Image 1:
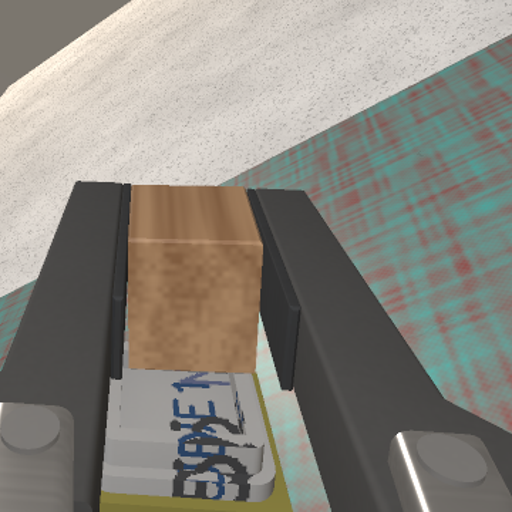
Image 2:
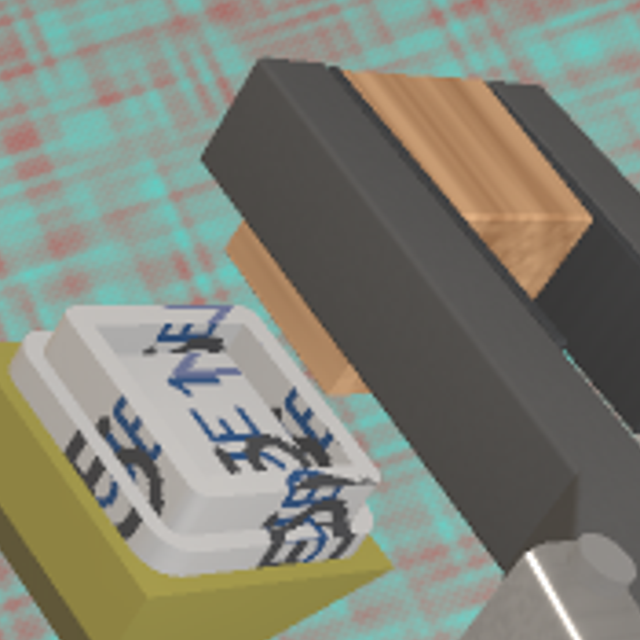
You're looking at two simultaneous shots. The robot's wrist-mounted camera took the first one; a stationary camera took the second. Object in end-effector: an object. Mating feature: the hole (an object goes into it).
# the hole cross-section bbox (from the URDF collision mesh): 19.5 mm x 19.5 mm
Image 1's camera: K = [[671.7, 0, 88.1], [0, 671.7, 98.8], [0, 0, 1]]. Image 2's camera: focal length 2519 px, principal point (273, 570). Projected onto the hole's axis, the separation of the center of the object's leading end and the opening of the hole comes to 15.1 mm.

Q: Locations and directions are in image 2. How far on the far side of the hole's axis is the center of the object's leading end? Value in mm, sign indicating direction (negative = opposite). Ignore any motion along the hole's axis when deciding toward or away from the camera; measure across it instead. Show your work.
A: Image 2: leading end at (345, 321), hole at (225, 395)
Image 1: leading end at (187, 333), hole at (178, 388)
Let g be the gap along the axis, d the offset away from image 2's camera, and s the offset to the right in image 2
s ≈ 5.5 mm
In image 2 it looks 11.2 mm out along the axis: 0.86 g + 0.51 d - 0.01 s = 11.2
In image 1 it looks 0.9 mm across the axis (right is positive): 0.76 d + 0.65 s = 0.9
Solving: g = 15.2 mm, d = -3.5 mm
=> -3.5
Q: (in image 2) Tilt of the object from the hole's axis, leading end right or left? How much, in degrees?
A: left, 1°
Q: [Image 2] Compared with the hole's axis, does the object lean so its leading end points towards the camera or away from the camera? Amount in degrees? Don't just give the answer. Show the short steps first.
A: Leading end at (345, 321)
20 mm back along its center line: (462, 152)
If it were straight, that would be at (461, 145)
The difference has a component of 4.6 px towards the camera
At about 4.75 px/mm, that's 4.6 / 4.75 = 1.0 mm
Its rear end leans asin(1.0 / 20) = 3° that way, so its leading end points away from the camera
=> away, 3°
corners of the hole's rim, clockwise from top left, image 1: (122, 350), (229, 355), (246, 434), (119, 427)
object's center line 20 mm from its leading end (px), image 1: (190, 216)
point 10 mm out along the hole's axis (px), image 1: (181, 337)
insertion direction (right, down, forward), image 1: [-0.01, 0.97, 0.26]
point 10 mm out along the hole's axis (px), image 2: (276, 315)
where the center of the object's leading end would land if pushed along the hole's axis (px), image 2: (264, 444)
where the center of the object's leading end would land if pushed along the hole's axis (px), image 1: (183, 415)
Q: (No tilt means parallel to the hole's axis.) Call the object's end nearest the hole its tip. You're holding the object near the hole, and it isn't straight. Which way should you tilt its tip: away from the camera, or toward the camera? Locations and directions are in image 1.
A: toward
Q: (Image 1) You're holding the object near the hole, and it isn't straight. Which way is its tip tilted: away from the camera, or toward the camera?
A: away
